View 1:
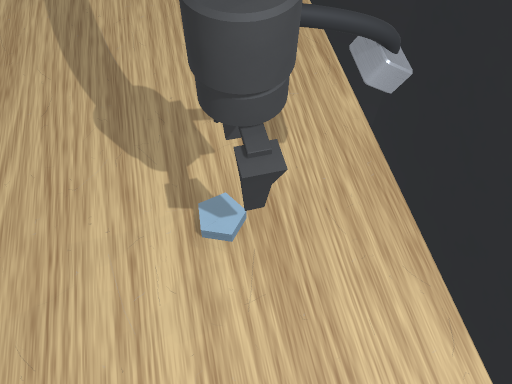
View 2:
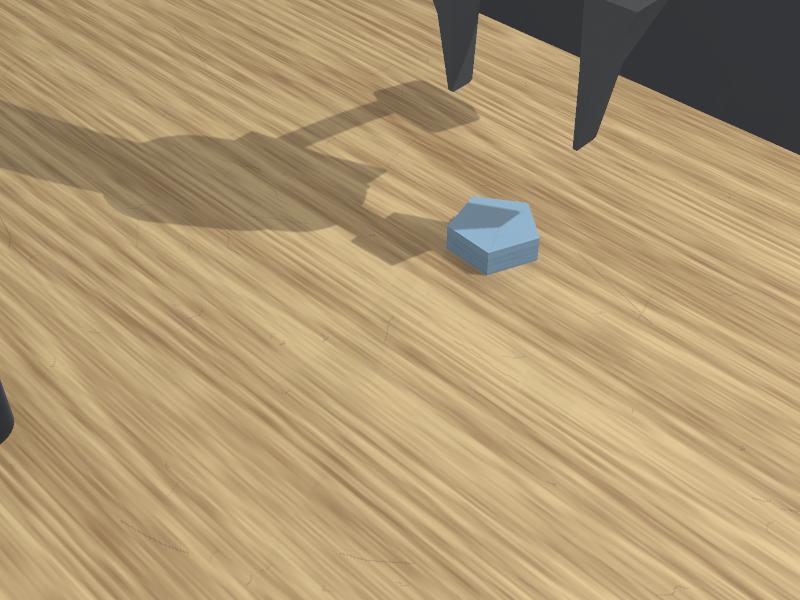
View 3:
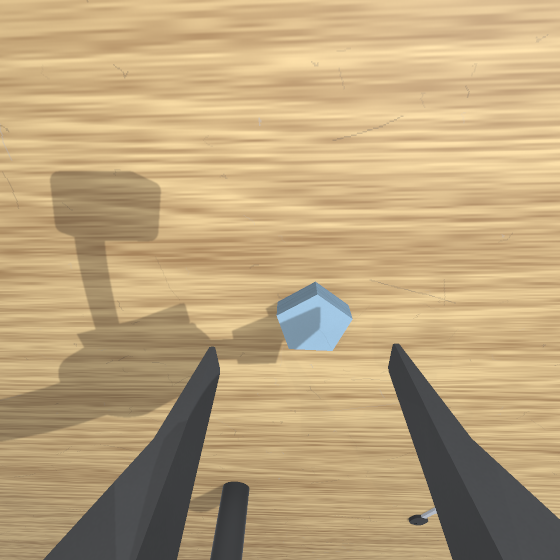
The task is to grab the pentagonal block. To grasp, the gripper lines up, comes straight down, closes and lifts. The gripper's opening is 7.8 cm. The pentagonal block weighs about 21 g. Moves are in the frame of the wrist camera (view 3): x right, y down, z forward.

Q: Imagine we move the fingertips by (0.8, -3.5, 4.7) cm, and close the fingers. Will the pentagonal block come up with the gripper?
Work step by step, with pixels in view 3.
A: Open fingertips: (247, 281) and (373, 277)
Their height above the table: 0.7 cm
Way in: clear.
The fingers overlap it by 0.8 cm from their tips.
They meet a corner or a slope.
That's too steep for friction to hold.
Answer: No
